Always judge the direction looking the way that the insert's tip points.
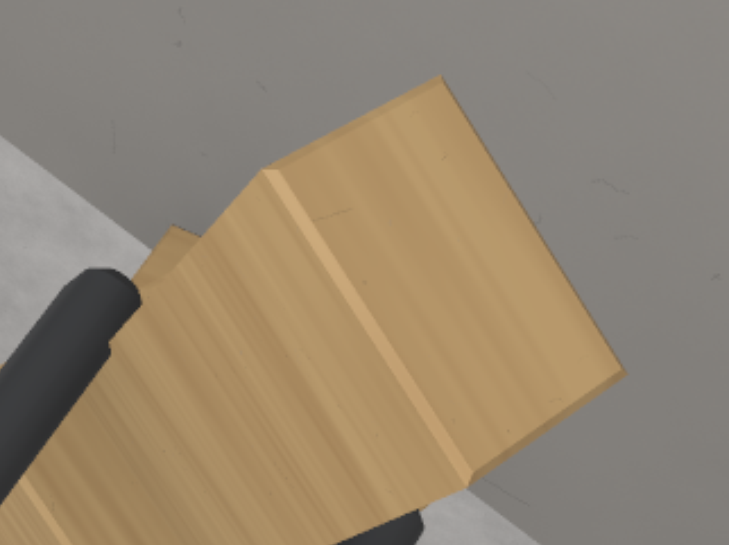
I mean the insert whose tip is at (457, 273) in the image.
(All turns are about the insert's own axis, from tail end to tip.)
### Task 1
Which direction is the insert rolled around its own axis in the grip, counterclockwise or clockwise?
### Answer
counterclockwise
